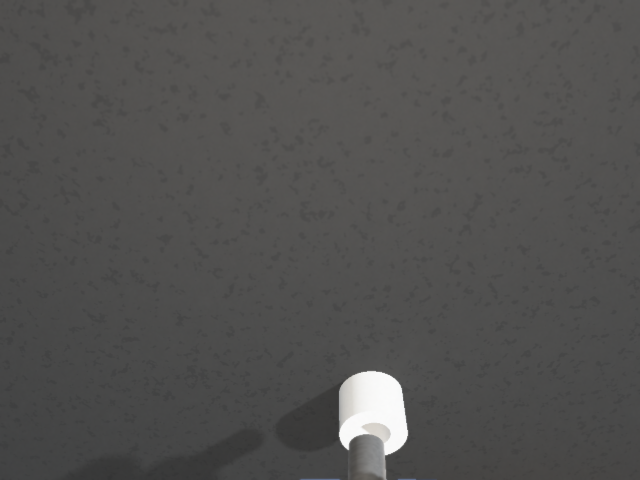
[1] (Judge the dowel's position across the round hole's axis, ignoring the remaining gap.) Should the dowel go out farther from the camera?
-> Yes
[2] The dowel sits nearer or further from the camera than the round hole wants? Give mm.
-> Nearer, 6.8 mm.
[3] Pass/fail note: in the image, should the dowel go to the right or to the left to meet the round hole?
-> To the right
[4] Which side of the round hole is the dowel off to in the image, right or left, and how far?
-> Left, 1.7 mm
